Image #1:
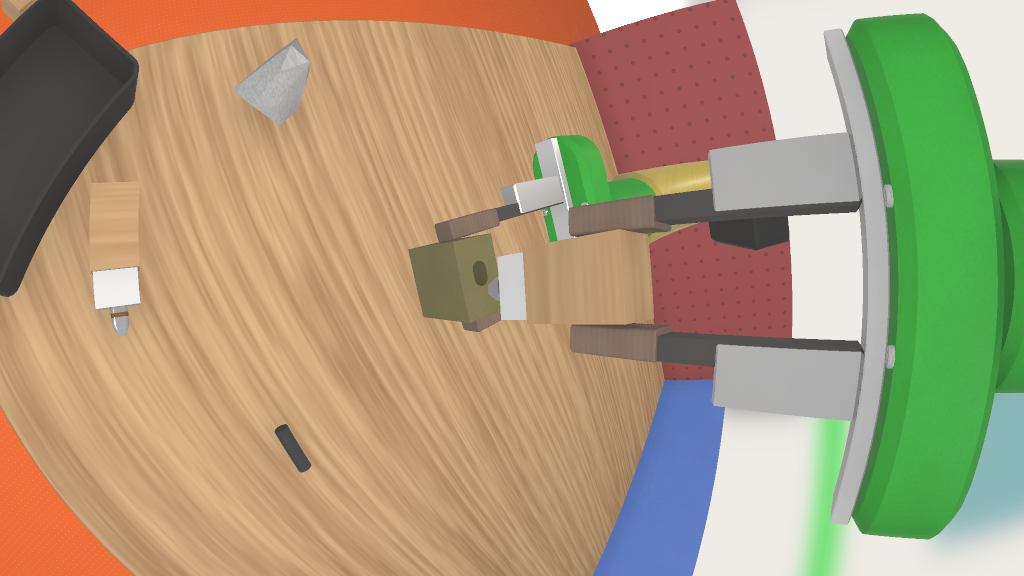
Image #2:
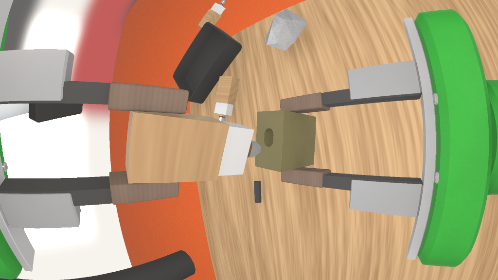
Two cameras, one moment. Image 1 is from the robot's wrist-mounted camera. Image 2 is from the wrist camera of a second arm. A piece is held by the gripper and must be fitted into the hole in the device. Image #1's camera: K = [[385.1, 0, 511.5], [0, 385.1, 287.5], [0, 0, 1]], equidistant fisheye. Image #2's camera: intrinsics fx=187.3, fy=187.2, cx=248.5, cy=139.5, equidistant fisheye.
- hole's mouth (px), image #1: (480, 273)
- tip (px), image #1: (490, 289)
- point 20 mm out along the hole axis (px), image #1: (509, 272)
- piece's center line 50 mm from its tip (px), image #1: (575, 282)
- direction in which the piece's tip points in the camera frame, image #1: [-0.65, 0.06, 0.75]
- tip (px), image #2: (259, 149)
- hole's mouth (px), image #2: (268, 137)
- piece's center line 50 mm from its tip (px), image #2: (183, 145)
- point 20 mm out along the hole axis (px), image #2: (245, 137)
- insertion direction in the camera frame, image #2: [0.74, -0.01, 0.67]
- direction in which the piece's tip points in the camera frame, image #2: [0.75, 0.06, 0.66]
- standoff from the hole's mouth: 7 mm
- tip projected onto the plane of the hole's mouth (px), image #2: (266, 149)
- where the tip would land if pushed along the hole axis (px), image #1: (481, 289)
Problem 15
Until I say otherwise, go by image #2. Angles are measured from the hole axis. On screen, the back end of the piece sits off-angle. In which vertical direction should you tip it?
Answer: Down
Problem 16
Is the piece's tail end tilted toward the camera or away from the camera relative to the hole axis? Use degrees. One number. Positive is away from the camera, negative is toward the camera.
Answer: +1
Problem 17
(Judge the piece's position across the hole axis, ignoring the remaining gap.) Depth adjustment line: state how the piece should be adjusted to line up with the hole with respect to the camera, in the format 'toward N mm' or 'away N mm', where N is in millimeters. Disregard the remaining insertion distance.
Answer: toward 2 mm
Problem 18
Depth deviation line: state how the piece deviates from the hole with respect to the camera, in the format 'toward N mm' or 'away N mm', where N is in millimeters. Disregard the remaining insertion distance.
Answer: away 2 mm
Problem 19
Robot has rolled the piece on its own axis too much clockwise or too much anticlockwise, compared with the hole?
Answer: clockwise
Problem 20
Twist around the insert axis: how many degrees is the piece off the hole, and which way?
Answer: 13°, clockwise
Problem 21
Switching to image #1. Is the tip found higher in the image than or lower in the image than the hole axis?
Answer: lower
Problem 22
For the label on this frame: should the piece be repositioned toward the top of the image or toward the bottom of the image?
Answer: Top
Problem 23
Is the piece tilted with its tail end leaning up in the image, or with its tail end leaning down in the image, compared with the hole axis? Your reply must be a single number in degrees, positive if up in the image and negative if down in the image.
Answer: +4
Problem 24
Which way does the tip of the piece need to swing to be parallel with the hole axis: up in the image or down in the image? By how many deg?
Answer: up, 4 degrees
